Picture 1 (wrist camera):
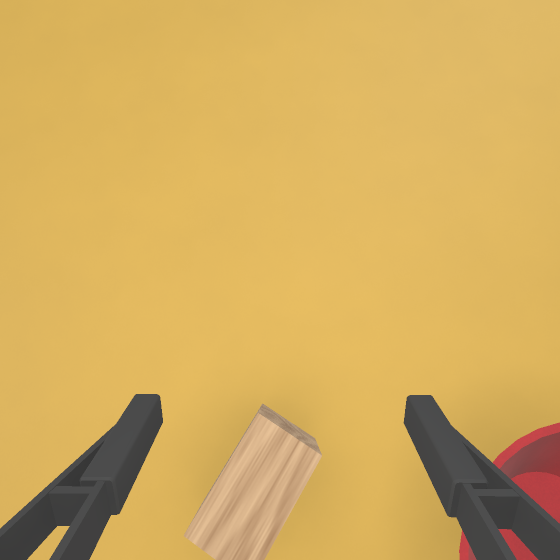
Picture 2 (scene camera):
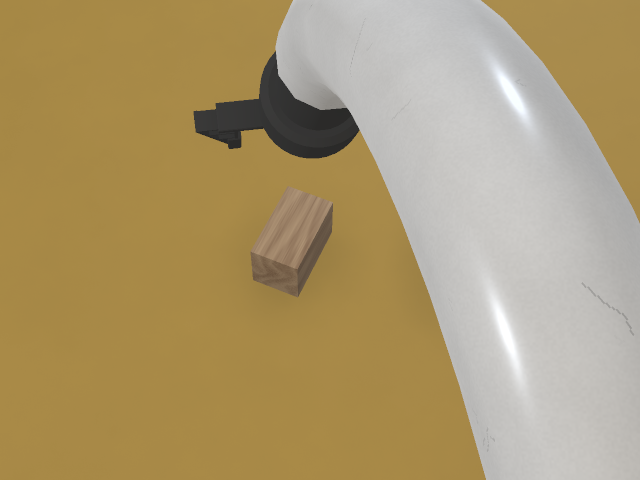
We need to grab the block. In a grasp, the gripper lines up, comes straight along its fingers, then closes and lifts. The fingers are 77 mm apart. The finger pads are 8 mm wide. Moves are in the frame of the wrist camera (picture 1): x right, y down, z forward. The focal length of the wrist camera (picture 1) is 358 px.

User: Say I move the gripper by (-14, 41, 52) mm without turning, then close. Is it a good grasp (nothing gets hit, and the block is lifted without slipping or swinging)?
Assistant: Yes.
